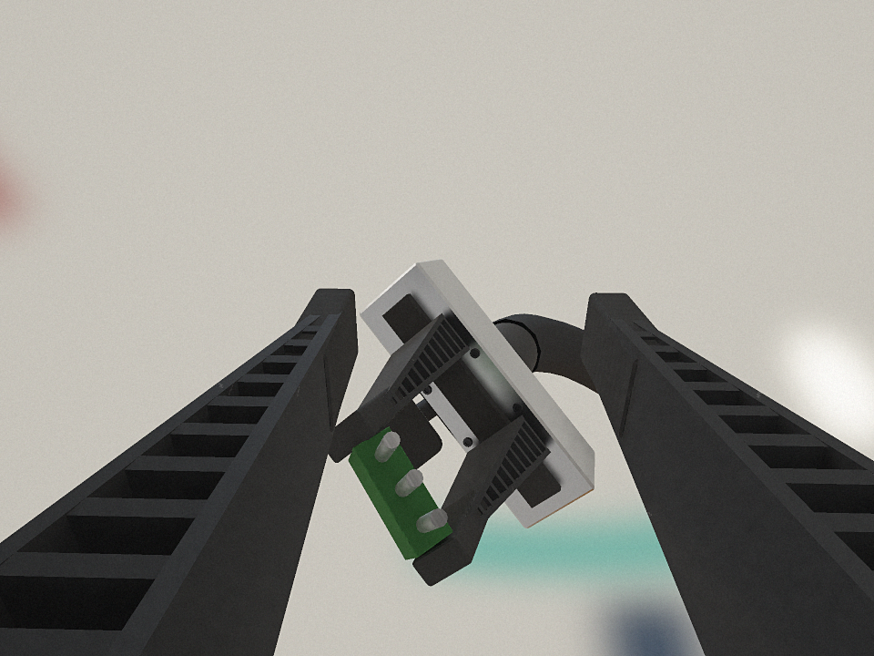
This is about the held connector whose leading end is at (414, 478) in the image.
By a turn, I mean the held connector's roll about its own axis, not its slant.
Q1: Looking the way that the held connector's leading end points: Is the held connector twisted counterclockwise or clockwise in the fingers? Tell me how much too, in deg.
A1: 9 degrees counterclockwise

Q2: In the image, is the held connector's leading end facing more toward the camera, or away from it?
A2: toward

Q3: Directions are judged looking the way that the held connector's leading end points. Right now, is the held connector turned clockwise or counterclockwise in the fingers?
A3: counterclockwise

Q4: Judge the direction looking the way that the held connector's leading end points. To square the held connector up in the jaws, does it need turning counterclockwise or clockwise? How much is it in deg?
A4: 9 degrees clockwise

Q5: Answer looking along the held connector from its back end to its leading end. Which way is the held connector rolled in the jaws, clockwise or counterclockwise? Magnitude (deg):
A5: 9 degrees counterclockwise
